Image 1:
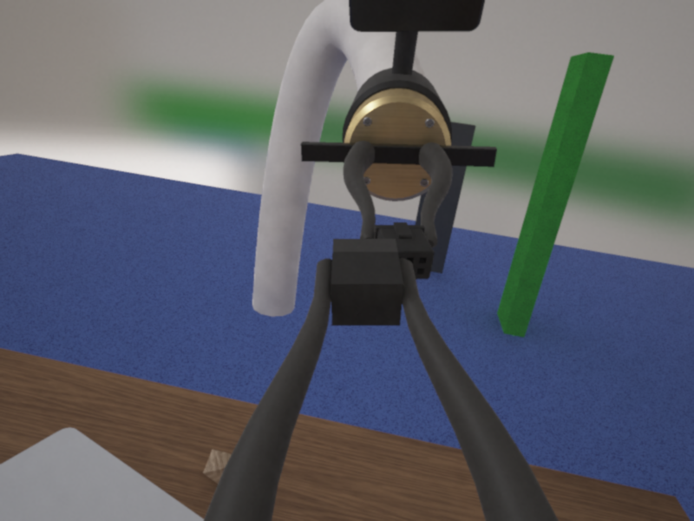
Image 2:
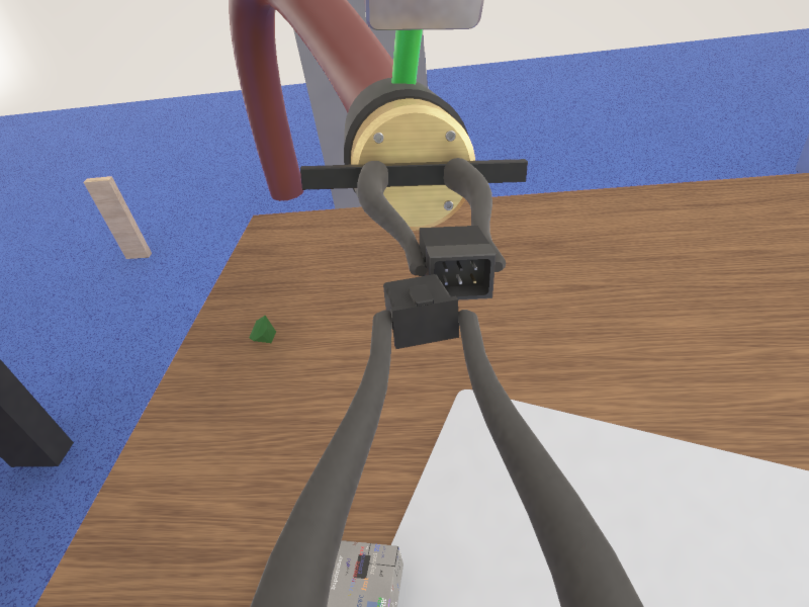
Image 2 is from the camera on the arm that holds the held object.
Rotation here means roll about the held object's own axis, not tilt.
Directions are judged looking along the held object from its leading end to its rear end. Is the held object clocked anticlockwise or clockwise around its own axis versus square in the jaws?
Clockwise

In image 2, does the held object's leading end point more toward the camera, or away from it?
Away

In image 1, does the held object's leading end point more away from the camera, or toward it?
Toward
